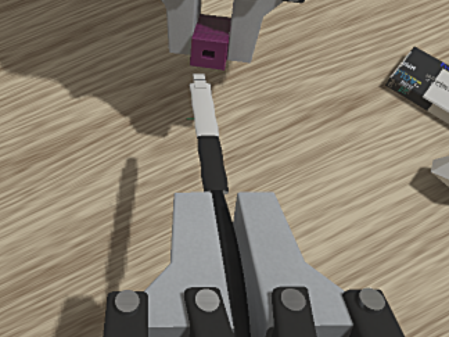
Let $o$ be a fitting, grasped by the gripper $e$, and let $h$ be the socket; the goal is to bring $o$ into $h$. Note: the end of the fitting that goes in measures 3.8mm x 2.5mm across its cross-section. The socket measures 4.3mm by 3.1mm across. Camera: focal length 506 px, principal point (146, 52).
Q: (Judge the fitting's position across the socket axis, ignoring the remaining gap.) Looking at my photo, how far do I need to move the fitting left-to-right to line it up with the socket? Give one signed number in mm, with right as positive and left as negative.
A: +1 mm

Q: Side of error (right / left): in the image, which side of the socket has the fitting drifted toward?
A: Left

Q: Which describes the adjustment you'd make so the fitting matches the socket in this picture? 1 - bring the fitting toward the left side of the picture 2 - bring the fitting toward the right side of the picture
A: 2

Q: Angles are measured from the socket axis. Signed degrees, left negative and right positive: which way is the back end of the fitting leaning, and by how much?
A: +15°

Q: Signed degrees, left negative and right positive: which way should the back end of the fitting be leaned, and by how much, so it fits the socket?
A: -15°

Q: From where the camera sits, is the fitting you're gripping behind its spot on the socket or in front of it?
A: Behind

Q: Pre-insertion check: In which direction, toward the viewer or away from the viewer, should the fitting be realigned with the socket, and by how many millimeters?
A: Toward the viewer, 2 mm

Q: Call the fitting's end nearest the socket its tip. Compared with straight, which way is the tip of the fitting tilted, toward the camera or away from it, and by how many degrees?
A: Toward the camera, 7°

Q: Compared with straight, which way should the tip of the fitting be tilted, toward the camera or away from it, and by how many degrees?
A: Away from the camera, 7°

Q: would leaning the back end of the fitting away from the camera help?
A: no
